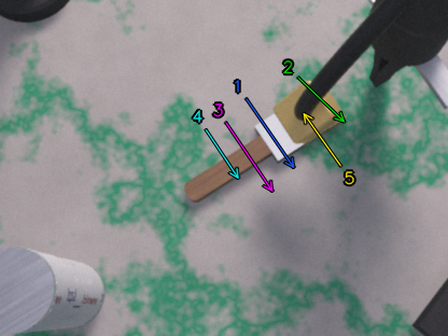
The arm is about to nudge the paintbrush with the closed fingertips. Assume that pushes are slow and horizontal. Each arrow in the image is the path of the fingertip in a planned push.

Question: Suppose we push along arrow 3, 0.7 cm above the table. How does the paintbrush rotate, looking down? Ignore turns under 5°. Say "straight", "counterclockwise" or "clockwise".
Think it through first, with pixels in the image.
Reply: The push goes from (226, 122) to (272, 190).
In the image, it goes mostly down.
The center of mass is at (271, 142).
The push's line passes left of the center of mass.
Pushing down, left of the center of mass, turns it counterclockwise.
Answer: counterclockwise
